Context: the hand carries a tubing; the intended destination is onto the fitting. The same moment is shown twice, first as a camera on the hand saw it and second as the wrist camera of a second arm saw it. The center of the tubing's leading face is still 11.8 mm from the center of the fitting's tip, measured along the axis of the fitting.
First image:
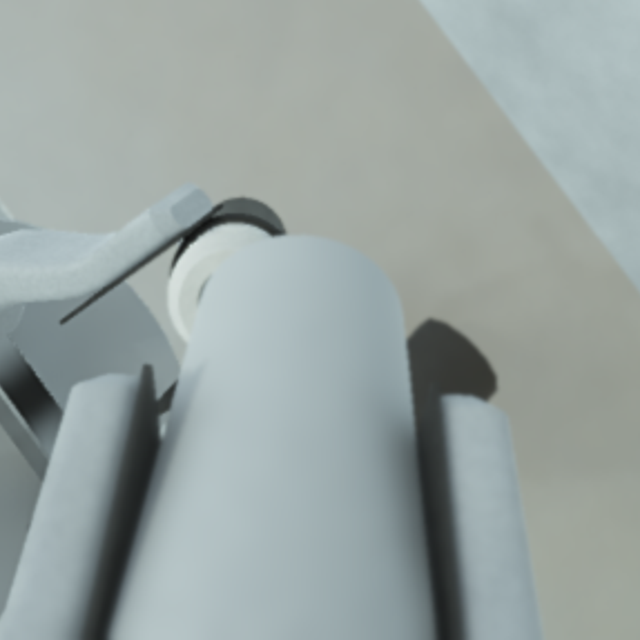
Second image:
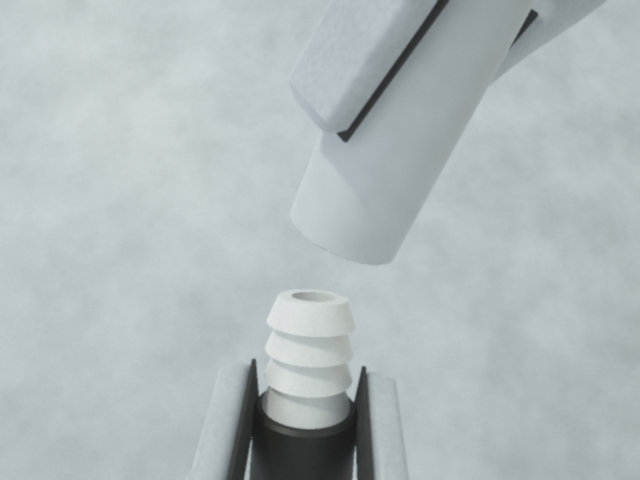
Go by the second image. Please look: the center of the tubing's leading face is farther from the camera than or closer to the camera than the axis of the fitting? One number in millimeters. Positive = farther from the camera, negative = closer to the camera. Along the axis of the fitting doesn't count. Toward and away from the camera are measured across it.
+6.5
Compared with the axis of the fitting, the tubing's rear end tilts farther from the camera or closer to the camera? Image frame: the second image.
closer
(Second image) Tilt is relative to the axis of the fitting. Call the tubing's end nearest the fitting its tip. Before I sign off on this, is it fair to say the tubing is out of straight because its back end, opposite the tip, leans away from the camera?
No
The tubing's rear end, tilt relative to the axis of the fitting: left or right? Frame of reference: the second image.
right
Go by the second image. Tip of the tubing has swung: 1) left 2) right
1
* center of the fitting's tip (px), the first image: (230, 301)
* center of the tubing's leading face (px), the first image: (300, 320)
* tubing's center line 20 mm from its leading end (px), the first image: (288, 464)
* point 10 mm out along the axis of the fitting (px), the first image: (228, 316)
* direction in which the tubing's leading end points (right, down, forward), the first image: [0.04, -0.39, 0.92]
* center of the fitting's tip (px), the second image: (313, 296)
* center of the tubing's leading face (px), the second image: (342, 233)
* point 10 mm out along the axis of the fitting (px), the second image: (317, 242)
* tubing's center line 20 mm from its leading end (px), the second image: (386, 138)
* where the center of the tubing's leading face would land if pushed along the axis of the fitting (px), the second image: (338, 291)
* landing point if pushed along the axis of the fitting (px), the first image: (295, 302)
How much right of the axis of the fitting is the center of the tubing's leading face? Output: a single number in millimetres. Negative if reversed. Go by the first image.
+8.0
